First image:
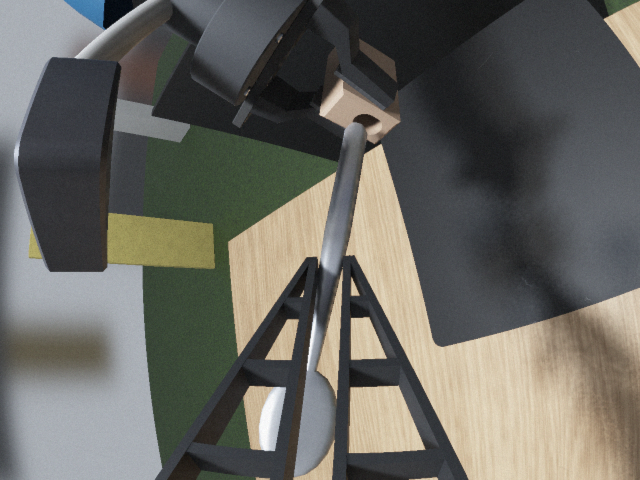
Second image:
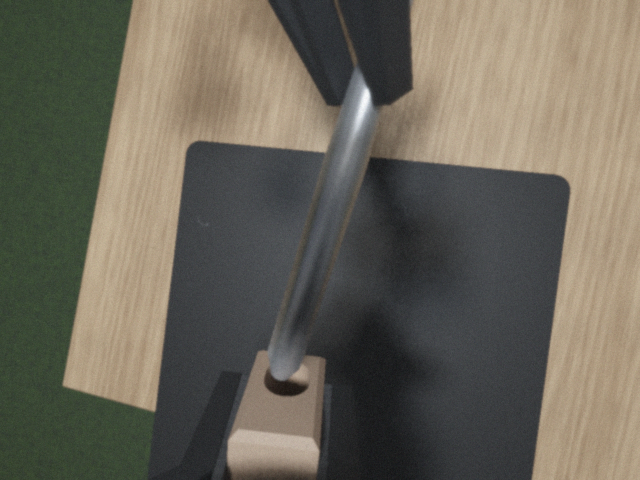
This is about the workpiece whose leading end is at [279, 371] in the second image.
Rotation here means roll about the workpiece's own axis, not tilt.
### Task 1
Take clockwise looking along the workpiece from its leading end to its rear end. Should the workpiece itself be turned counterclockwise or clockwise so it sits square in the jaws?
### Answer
clockwise
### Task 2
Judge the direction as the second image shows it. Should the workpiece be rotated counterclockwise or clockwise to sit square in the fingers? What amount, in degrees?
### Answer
counterclockwise, 17°
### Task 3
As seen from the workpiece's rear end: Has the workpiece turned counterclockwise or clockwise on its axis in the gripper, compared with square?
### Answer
clockwise
